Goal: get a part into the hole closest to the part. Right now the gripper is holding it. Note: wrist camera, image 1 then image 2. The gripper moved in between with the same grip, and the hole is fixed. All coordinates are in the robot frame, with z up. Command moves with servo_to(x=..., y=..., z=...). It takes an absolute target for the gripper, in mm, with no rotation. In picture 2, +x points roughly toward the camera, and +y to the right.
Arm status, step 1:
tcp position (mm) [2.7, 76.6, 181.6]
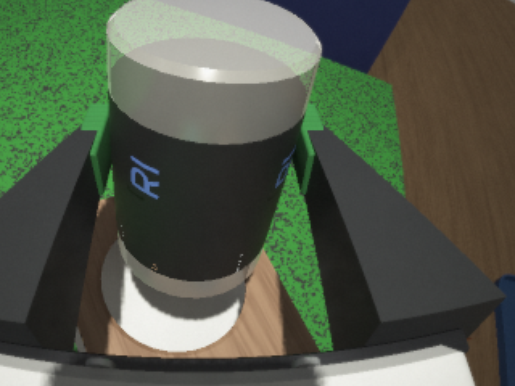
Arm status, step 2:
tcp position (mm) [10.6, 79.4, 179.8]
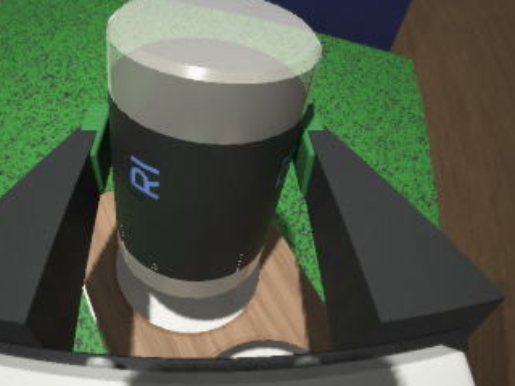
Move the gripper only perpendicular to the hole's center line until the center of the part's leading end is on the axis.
servo_to(x=16.0, y=79.2, z=179.8)

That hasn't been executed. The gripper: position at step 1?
[2.7, 76.6, 181.6]
